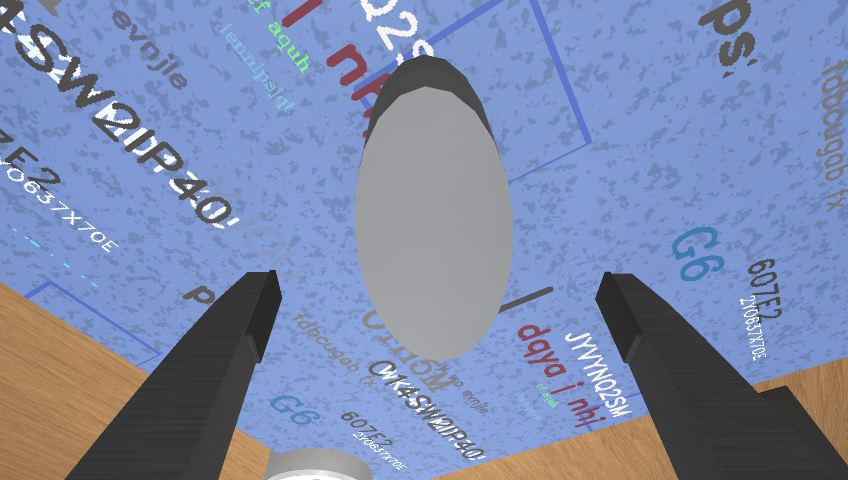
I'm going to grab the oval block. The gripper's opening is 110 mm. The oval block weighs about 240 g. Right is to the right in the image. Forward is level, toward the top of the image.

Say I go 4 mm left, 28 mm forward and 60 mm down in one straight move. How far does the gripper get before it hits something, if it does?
All the way
